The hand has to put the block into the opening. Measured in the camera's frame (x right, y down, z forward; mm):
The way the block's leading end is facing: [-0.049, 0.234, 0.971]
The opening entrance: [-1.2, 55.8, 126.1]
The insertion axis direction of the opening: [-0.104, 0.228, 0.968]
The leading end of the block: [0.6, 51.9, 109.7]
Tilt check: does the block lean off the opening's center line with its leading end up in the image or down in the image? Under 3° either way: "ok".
ok

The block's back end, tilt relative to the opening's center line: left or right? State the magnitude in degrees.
Left, 3°

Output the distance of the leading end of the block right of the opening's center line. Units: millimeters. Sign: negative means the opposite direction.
0
